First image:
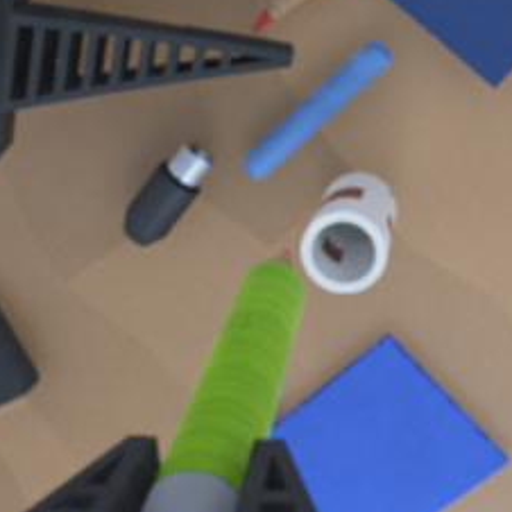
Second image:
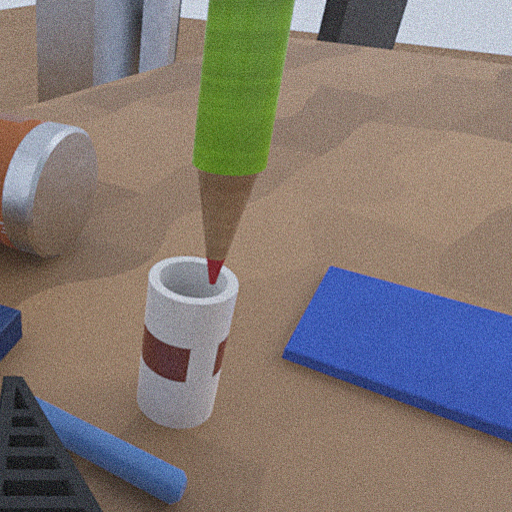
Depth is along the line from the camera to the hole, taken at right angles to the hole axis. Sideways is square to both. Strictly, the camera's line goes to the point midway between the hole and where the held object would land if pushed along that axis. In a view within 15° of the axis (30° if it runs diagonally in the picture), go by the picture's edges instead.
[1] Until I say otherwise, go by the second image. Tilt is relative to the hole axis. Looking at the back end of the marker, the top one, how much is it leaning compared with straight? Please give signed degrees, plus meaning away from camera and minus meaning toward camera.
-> +3°
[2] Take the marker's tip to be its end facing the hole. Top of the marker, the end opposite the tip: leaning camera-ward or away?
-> Away
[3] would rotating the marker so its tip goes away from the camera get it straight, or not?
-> yes
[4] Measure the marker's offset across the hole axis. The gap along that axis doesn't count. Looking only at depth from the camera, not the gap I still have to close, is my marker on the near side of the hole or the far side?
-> It's on the near side.
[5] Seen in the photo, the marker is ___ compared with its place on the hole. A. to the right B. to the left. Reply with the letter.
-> A
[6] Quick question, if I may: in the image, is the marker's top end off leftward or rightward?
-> It is off 2° leftward.
